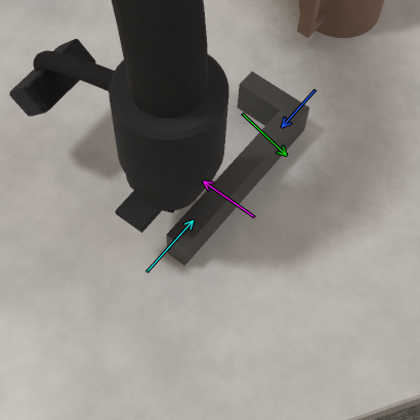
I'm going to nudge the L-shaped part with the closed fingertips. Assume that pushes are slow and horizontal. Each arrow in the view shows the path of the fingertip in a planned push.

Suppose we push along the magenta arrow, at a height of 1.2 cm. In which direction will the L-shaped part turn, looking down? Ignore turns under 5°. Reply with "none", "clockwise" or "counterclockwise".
clockwise
